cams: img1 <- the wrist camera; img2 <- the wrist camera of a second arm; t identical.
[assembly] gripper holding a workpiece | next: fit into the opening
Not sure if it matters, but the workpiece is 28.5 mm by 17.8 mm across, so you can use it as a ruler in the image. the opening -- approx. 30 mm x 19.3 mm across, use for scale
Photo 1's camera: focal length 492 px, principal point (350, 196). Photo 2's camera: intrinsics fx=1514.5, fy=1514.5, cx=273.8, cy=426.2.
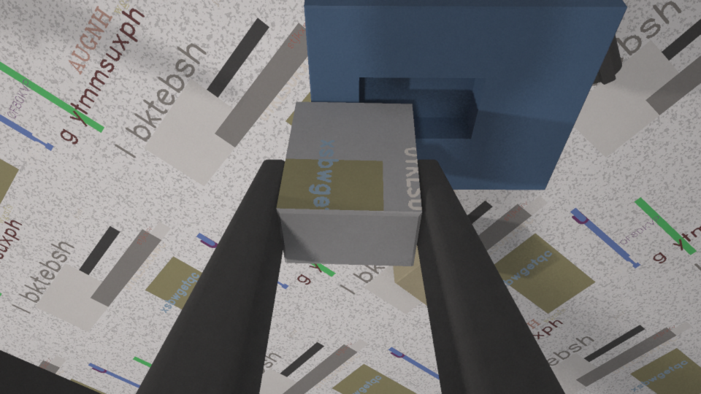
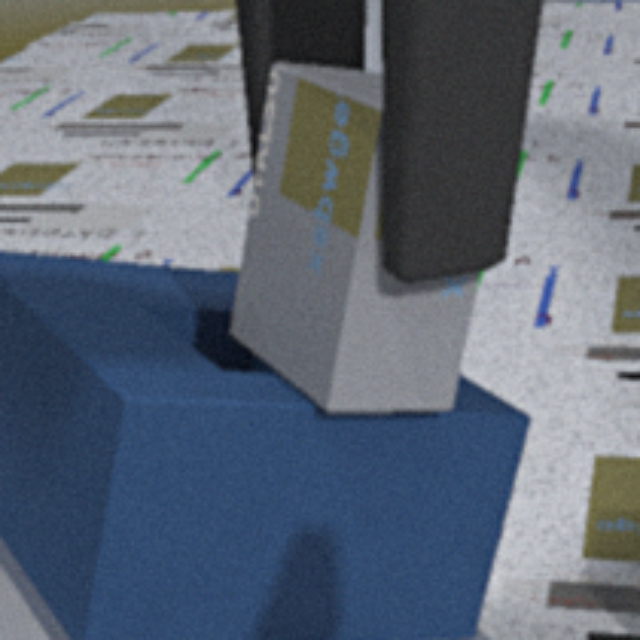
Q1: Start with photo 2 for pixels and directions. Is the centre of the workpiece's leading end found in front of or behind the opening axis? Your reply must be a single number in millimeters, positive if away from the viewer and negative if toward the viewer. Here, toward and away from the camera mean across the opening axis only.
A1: -11
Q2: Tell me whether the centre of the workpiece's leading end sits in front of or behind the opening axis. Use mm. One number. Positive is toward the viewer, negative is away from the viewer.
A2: +11
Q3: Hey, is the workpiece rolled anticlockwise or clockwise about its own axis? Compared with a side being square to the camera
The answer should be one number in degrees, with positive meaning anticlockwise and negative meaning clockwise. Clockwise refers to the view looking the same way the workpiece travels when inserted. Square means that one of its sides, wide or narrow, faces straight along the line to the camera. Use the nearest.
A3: +31
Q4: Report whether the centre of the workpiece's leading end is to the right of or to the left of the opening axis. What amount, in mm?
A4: right, 13 mm
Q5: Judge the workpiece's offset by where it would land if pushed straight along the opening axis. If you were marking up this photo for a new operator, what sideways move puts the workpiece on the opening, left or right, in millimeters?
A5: Left, 13 mm
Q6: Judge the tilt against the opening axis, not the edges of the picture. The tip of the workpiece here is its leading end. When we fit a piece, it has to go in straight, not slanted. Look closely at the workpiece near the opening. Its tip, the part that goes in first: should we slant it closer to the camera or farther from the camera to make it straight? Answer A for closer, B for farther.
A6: A
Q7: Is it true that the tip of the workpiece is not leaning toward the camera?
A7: Yes
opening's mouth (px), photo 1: (418, 109)
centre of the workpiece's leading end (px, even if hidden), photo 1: (353, 129)
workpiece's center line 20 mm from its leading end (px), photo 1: (351, 183)
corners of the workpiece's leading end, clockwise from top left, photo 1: (299, 102), (409, 104), (403, 154), (303, 152)
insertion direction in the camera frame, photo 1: [0.01, -0.76, 0.65]
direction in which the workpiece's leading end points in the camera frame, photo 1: [0.03, -0.72, 0.69]
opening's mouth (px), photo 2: (241, 339)
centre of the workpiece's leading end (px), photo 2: (335, 374)
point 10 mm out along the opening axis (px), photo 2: (255, 269)
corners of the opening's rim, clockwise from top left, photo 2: (137, 303), (257, 313), (354, 378), (223, 371)
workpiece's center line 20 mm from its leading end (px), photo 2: (363, 223)
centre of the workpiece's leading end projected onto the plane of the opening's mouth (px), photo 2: (334, 380)
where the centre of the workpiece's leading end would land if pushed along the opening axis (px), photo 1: (353, 127)
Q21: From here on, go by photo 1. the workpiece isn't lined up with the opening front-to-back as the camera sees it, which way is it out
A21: back, away from the camera
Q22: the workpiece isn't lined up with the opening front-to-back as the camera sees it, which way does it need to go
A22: forward, toward the camera
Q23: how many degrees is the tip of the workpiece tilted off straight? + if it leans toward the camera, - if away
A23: -3°
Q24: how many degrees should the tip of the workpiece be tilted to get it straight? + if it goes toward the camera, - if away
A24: +3°
